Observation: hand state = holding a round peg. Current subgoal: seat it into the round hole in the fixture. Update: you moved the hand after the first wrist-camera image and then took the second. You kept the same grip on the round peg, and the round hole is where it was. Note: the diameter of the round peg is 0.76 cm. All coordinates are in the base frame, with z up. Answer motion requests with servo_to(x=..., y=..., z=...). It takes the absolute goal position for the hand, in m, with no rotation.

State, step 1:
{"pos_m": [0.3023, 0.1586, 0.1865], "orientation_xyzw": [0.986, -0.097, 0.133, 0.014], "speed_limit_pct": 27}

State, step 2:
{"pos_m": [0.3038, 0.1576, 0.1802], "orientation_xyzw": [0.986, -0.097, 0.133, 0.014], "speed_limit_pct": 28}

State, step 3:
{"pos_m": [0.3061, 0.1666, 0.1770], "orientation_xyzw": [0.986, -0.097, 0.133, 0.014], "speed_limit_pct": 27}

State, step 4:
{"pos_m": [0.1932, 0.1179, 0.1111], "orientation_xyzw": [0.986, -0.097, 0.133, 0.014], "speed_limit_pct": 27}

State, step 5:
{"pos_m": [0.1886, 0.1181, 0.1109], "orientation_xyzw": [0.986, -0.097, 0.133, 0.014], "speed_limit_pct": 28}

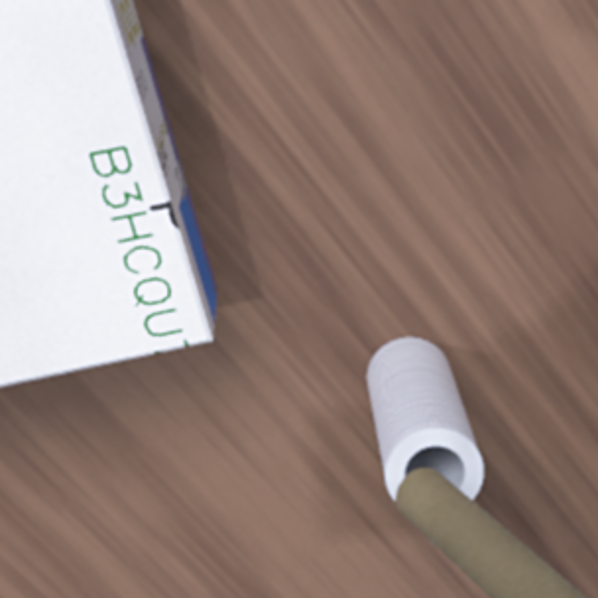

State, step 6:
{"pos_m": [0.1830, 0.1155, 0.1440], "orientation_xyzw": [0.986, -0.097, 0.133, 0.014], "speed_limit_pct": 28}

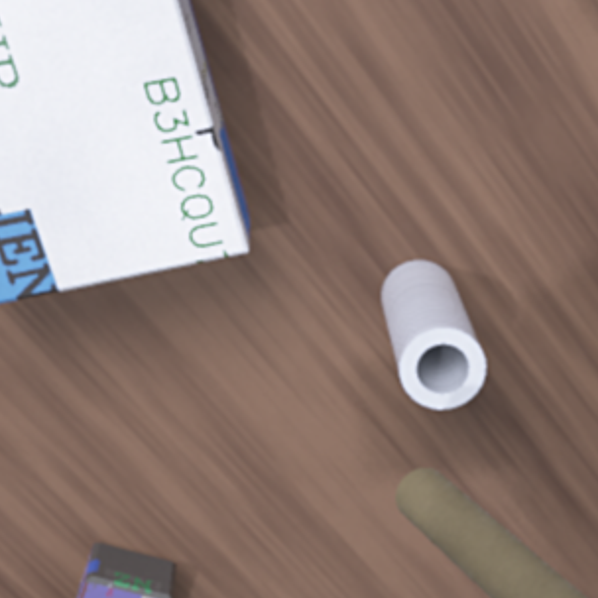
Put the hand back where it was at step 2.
servo_to(x=0.3038, y=0.1576, z=0.1802)
